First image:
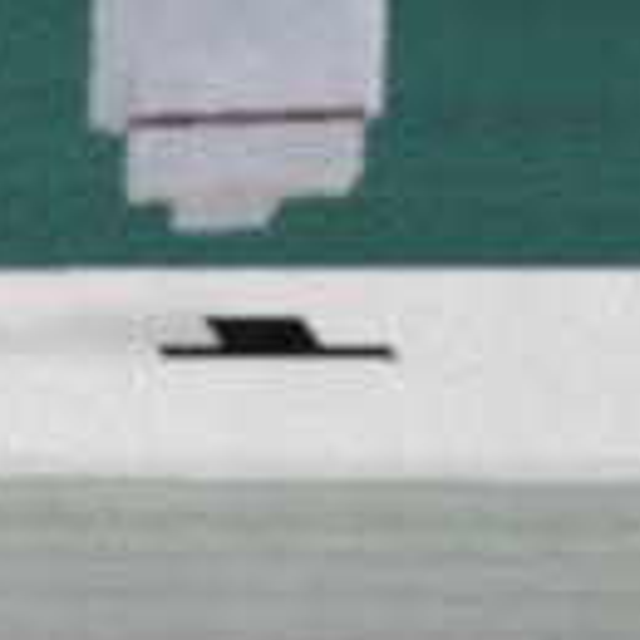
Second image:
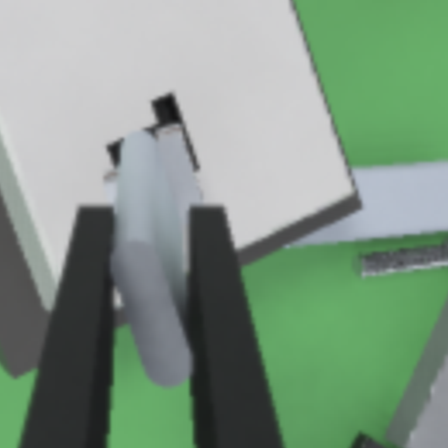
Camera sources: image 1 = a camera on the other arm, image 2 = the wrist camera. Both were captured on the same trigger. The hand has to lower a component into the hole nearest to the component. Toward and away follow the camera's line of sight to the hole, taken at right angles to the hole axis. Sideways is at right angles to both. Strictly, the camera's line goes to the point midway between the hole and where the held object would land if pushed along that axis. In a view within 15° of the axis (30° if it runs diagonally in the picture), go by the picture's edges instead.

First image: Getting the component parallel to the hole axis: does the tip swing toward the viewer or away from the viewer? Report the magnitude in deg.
Away, 22 degrees
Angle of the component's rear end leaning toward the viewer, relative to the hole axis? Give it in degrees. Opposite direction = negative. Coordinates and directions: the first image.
-22
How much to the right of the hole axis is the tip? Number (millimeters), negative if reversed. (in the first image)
-3.2
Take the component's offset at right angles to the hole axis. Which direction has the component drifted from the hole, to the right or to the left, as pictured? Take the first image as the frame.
It has drifted to the left.
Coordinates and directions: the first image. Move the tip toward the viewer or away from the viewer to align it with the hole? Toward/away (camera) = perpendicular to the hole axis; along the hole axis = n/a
Toward
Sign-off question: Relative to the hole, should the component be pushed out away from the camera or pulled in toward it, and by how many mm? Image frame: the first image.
In toward the camera, 3.5 mm
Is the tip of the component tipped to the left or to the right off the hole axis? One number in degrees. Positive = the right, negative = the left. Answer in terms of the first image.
+4
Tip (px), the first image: [231, 207]
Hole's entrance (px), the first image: [266, 336]
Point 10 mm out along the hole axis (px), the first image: [284, 186]
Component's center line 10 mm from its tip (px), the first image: [236, 58]
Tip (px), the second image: [151, 174]
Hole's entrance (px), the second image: [150, 146]
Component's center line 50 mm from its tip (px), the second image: [151, 281]
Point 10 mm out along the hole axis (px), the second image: [171, 151]
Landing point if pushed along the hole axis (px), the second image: [134, 169]
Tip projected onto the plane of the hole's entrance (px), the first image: [217, 324]
